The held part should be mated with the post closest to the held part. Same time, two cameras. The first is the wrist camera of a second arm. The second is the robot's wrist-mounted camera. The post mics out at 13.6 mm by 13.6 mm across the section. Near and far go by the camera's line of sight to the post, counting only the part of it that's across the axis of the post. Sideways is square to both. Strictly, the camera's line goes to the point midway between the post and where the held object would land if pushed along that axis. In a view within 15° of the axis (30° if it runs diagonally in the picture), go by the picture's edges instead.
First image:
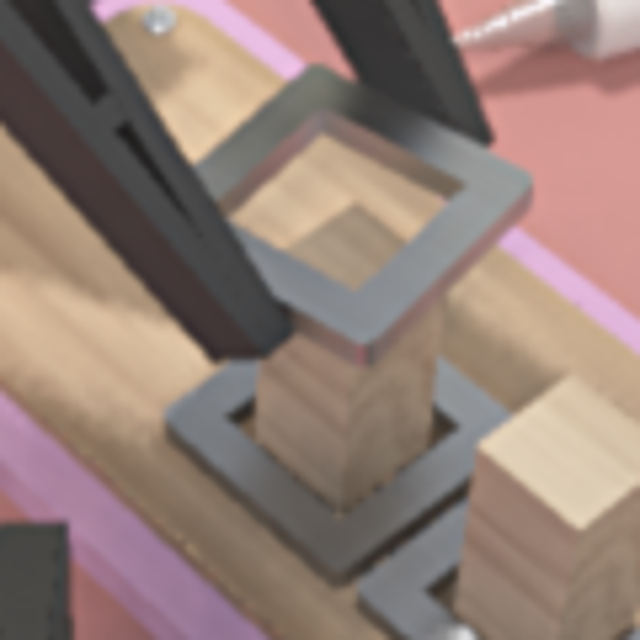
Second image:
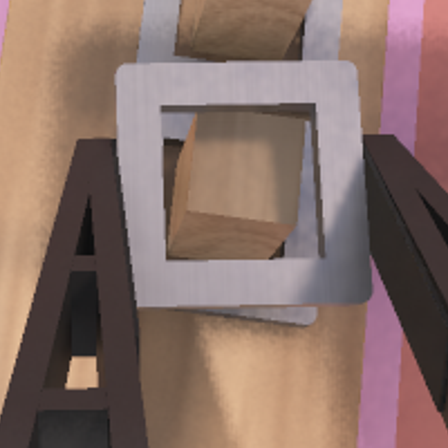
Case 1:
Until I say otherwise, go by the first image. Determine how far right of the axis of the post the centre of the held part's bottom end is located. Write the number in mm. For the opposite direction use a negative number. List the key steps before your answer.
Leading end at (338, 223), post at (354, 269)
Gap along the axis ≈ 3.0 mm
Pushed straight on, it lands at (337, 243)
Its miss has a component of 18.4 px left
Scale that way ≈ 9.76 px/mm
Offset = 18.4 / 9.76 = 1.9 mm
=> -1.9
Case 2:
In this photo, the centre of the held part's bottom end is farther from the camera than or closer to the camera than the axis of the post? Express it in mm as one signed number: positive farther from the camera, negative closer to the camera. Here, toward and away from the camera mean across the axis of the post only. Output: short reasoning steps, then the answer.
The first image: leading end at (338, 223), post at (354, 269)
The second image: leading end at (237, 187), post at (247, 164)
Let g be the gap along the axis, d the offset away from the first image's camera, and s the offset to the right in the first image
s ≈ -1.9 mm
In the first image it looks 4.6 mm out along the axis: 0.66 g + 0.76 d = 4.6
In the second image it looks -2.9 mm out along the axis: 0.28 g - 0.88 d + 0.39 s = -2.9
Solving: g = 3.0 mm, d = 3.4 mm
=> 3.4
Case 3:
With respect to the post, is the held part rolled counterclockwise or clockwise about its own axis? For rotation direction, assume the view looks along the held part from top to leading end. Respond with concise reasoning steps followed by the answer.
Across its leading end, its midline runs from (228, 162) to (454, 287)
Matched to the post, that would run from (242, 151) to (439, 300)
So it's rolled about 9° counterclockwise
=> counterclockwise
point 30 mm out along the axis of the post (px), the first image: (369, 59)
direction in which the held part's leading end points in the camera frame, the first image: [0.03, 0.63, 0.78]
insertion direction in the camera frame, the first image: [-0.01, 0.60, 0.80]
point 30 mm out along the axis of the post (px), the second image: (287, 93)
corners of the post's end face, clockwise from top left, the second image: (198, 105), (306, 119), (297, 225), (186, 210)
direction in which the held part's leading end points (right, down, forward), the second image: [-0.01, 0.24, 0.97]
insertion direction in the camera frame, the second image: [-0.01, 0.29, 0.96]
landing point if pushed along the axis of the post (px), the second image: (234, 192)
